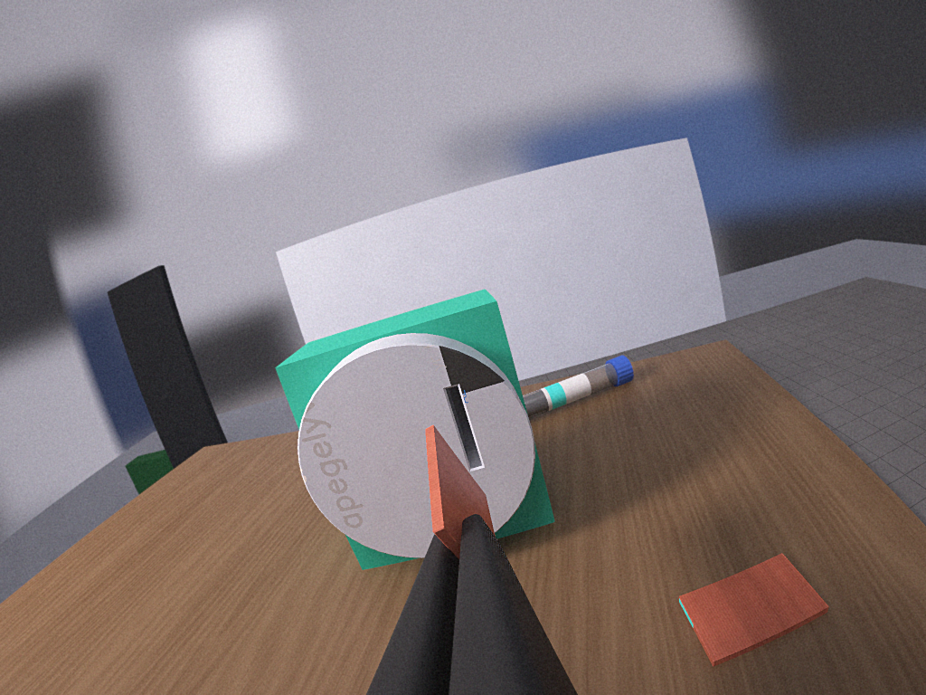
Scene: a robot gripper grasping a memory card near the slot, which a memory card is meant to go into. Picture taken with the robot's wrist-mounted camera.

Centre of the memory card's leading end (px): (457, 463)
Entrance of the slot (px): (464, 429)
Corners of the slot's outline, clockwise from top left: (445, 389), (457, 386), (482, 466), (470, 469)
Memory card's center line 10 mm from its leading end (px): (461, 491)
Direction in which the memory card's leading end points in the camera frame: [-0.10, -0.38, 0.92]
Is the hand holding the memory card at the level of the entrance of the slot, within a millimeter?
No
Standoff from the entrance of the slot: 2.5 cm
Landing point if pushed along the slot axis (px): (454, 423)
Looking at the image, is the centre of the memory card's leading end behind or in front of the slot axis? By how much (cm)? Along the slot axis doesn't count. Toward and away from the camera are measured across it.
In front, 0.2 cm
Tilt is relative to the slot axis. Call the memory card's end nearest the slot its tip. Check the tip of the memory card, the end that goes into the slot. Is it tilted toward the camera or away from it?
Toward the camera
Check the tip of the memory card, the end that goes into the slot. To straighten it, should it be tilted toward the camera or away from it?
Away from it
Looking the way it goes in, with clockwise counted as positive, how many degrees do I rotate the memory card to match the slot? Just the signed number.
+14
